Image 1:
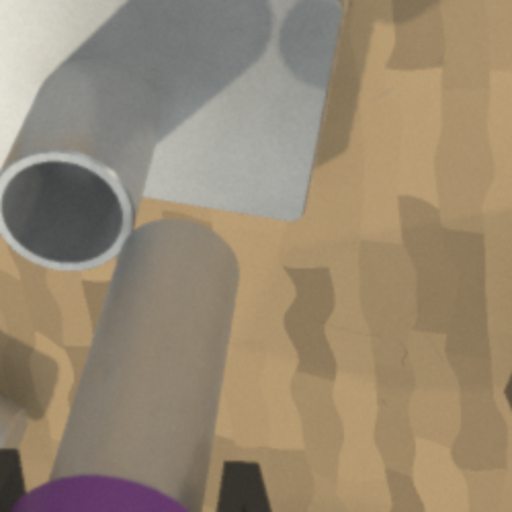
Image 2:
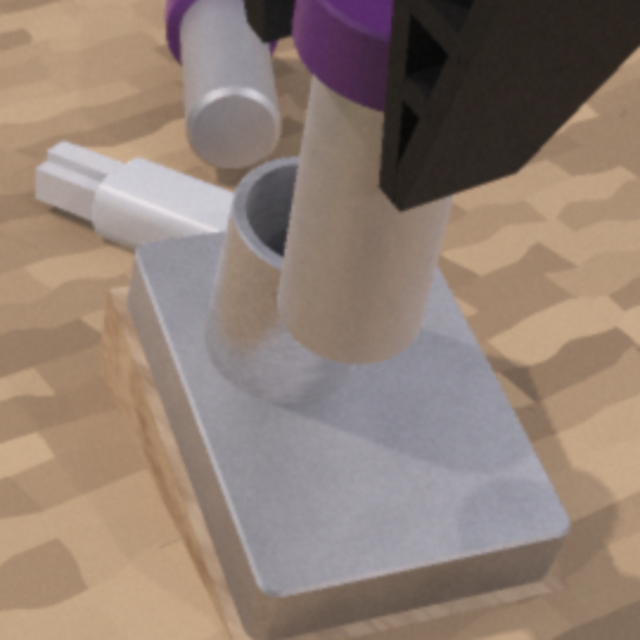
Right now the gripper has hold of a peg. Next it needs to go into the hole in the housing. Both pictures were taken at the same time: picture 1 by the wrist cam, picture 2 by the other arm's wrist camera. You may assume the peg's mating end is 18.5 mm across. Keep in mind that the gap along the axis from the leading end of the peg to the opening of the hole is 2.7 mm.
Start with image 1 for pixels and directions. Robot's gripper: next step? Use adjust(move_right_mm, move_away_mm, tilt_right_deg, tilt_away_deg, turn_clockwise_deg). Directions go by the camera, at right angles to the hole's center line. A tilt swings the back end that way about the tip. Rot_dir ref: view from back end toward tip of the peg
adjust(-19.4, -0.7, 2, -3, 0)
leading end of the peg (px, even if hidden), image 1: (180, 261)
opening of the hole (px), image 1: (61, 213)
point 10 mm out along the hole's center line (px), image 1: (45, 257)
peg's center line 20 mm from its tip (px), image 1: (155, 368)
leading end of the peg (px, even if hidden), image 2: (348, 313)
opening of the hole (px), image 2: (314, 214)
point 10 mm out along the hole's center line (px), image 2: (328, 163)
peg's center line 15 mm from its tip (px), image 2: (365, 231)
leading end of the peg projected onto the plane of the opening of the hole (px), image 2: (344, 326)
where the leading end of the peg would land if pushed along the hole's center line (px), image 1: (182, 249)
